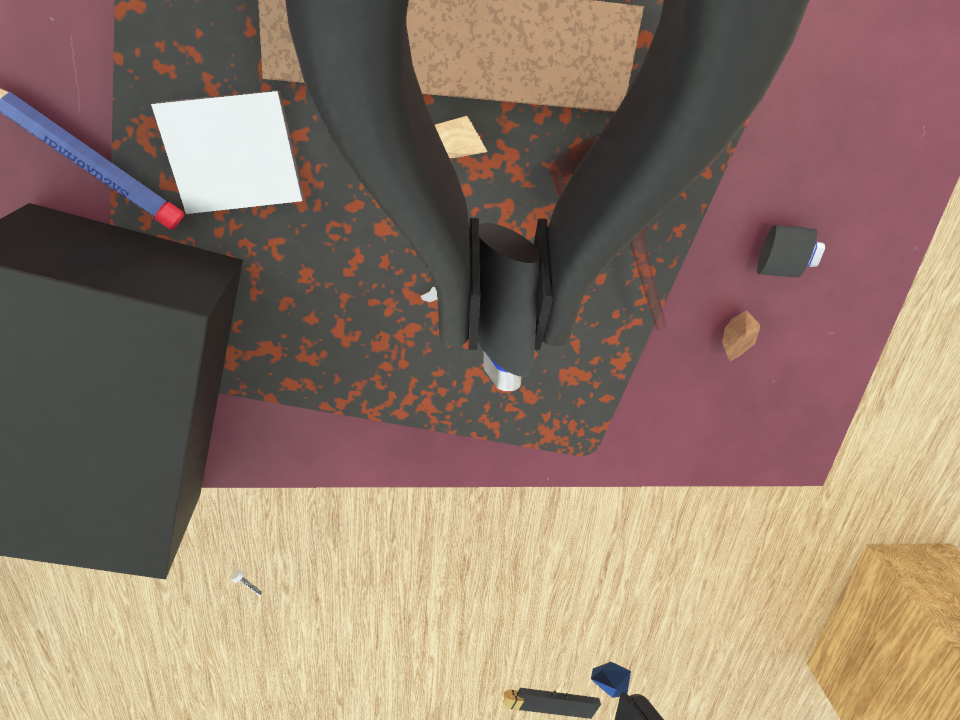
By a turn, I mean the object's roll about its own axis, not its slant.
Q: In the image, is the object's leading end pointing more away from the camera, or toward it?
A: away
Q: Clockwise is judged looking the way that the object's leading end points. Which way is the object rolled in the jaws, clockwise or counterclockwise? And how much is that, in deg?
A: counterclockwise, 16 deg
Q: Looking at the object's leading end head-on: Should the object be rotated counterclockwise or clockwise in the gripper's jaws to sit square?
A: counterclockwise
